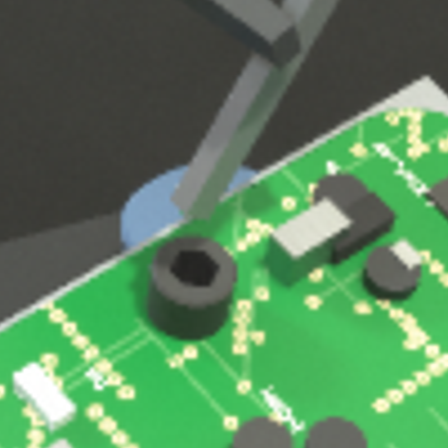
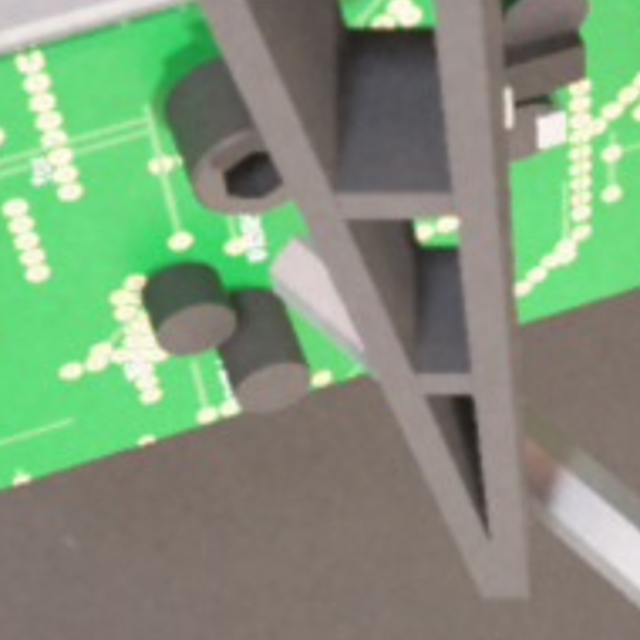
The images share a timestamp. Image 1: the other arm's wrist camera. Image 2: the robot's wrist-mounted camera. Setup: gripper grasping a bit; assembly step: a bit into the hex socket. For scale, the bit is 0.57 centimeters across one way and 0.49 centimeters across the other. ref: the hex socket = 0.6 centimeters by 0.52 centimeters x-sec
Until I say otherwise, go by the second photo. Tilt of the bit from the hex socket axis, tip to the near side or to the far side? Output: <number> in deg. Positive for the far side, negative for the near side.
-3
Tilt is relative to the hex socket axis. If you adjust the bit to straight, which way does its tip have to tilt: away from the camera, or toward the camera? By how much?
Away from the camera, 3 degrees
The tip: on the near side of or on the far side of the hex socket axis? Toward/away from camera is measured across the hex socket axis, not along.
Near side
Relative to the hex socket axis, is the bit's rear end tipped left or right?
Right
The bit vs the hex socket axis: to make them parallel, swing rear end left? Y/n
Yes
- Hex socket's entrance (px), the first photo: (194, 268)
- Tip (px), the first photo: (190, 206)
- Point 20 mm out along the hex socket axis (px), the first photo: (213, 163)
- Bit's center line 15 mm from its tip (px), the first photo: (248, 107)
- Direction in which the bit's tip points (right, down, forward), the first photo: [-0.49, 0.72, 0.50]
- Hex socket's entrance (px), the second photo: (257, 175)
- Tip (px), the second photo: (293, 257)
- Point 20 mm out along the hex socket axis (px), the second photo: (340, 385)
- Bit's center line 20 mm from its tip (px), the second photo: (486, 422)
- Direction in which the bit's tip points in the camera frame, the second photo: [-0.72, -0.61, 0.33]
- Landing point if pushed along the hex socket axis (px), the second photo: (253, 157)
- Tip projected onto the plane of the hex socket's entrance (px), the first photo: (182, 255)
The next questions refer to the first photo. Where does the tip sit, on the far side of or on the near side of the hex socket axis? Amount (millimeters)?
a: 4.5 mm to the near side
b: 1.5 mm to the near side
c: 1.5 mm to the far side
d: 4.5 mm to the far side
c
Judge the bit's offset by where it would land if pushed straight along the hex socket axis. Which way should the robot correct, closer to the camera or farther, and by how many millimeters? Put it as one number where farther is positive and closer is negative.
-1.5 mm
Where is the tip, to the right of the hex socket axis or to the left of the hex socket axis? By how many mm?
1.6 mm left
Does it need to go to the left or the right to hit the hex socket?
right
